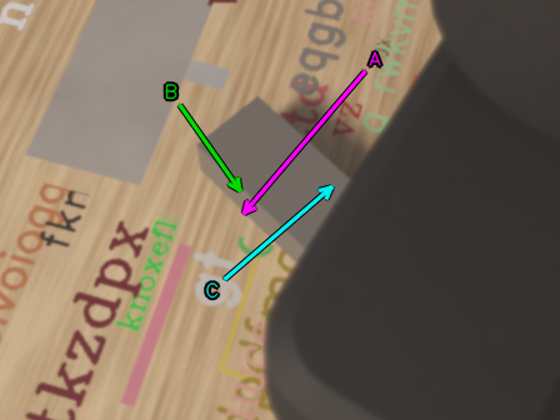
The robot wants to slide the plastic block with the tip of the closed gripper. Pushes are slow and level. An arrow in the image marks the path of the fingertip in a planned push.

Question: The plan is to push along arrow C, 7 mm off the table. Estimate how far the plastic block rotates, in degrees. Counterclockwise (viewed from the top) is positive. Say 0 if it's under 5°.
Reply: 51
